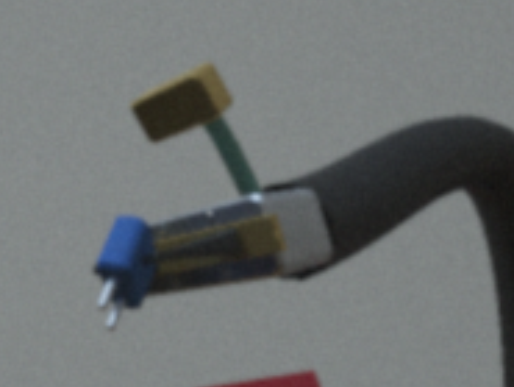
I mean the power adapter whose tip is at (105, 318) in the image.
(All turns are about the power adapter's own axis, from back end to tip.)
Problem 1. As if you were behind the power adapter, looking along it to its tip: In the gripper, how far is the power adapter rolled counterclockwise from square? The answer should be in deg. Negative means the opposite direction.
+32
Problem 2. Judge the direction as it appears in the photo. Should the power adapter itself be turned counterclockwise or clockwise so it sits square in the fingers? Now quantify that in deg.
counterclockwise, 32°
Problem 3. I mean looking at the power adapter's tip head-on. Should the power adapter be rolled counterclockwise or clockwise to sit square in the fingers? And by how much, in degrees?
counterclockwise, 32°
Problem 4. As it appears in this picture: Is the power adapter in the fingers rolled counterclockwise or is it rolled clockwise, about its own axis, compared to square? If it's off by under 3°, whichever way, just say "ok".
clockwise
